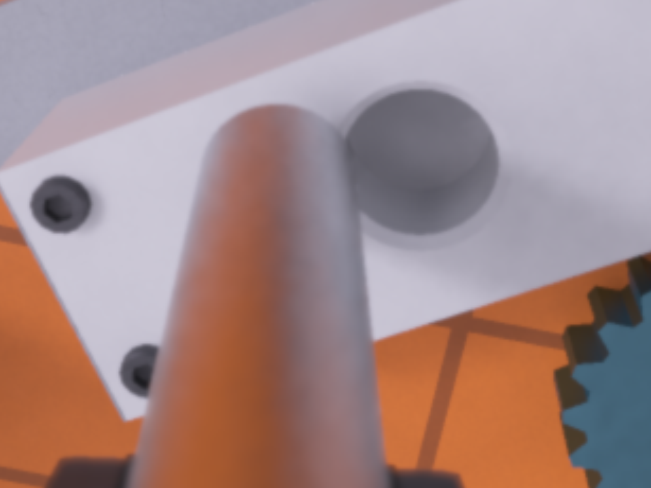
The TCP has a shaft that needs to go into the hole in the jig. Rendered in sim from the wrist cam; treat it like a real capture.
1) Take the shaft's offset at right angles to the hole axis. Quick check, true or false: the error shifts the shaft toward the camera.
True
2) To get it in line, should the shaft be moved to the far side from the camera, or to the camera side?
To the far side from the camera, 1 mm.
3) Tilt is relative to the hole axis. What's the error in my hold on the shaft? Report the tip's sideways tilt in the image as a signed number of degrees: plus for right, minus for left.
-5°
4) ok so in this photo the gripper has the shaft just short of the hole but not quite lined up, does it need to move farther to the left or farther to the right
farther to the right
